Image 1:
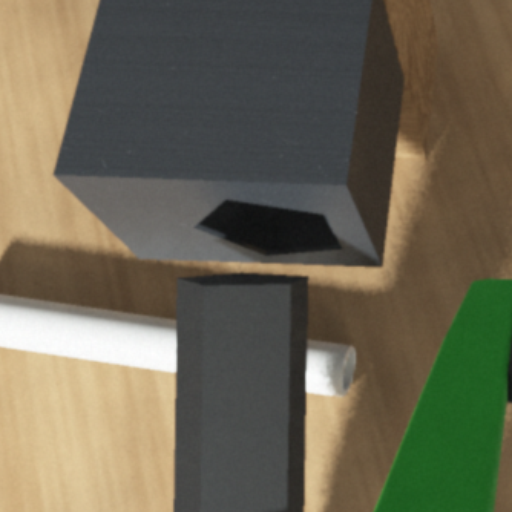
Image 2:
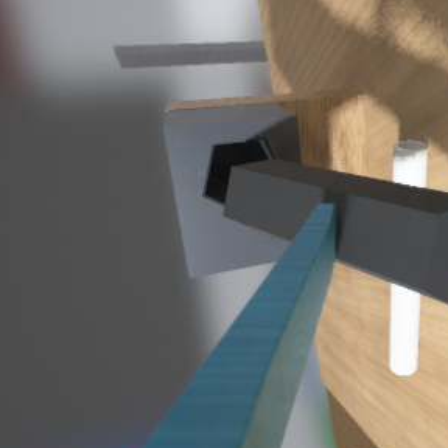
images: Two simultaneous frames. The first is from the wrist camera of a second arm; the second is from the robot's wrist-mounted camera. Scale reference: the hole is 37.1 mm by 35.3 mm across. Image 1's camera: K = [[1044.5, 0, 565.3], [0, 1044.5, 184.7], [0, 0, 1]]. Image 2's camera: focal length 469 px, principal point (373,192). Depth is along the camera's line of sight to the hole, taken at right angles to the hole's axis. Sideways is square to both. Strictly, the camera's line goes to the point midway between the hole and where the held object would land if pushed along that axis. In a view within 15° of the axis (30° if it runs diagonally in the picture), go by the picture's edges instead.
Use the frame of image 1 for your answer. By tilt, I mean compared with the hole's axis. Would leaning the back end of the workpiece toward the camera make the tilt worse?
No

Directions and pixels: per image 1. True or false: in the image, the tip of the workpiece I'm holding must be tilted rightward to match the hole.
True

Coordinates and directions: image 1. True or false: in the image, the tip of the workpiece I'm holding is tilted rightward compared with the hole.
False

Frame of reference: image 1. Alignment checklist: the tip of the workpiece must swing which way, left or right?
right

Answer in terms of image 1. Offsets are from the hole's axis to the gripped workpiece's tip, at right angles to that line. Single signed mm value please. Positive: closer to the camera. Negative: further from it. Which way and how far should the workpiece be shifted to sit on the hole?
3.8

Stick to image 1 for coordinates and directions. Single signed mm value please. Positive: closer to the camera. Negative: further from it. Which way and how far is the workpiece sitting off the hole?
-3.8

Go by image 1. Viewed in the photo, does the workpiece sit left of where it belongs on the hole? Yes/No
Yes

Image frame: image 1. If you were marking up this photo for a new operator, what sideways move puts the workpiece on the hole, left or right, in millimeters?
Right, 4.5 mm

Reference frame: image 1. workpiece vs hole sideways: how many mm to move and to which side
4.5 mm, right
